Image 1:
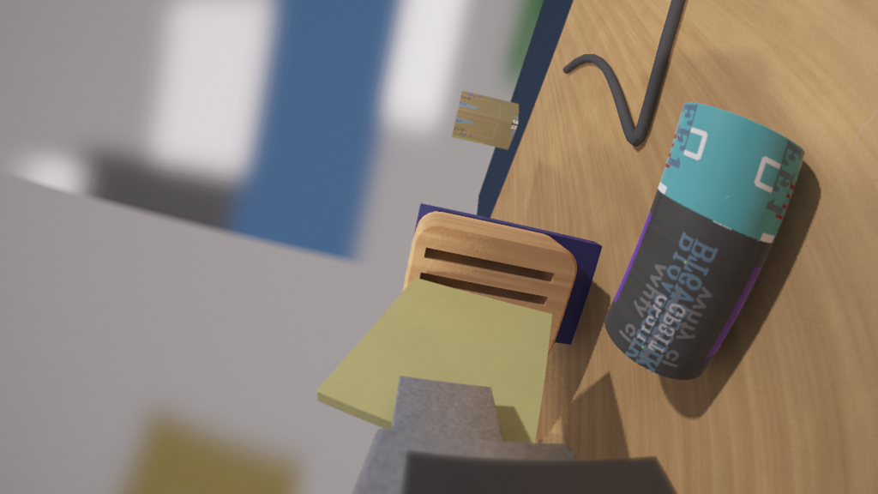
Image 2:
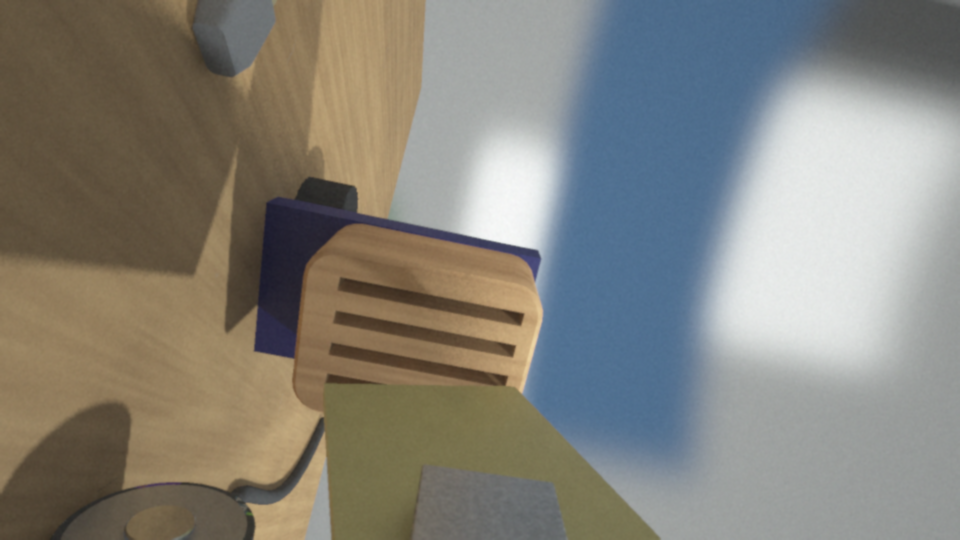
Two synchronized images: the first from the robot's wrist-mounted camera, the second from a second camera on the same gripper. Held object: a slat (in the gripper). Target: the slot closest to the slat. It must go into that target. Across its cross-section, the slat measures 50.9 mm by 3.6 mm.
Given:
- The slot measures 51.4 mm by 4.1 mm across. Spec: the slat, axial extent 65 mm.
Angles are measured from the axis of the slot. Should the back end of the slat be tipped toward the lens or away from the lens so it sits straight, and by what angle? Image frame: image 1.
Toward the lens, 2°

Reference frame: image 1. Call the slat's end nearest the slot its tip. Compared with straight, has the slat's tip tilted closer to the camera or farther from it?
Closer to the camera.

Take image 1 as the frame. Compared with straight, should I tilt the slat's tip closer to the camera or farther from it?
Farther from the camera.

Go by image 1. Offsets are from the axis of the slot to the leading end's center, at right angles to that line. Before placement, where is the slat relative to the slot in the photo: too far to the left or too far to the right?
It's too far to the left.

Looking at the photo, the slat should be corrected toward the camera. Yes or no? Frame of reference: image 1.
No

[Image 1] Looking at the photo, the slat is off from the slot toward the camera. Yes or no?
Yes

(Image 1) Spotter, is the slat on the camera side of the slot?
Yes

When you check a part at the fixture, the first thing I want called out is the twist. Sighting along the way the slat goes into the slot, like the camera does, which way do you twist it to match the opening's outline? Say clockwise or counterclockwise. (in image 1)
clockwise

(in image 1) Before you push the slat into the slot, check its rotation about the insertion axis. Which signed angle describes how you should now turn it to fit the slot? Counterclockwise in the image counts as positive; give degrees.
-3°

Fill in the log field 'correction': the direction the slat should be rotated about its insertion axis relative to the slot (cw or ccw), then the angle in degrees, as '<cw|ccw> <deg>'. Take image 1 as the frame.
cw 3

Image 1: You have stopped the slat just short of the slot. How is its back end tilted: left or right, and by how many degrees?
Left, 19°
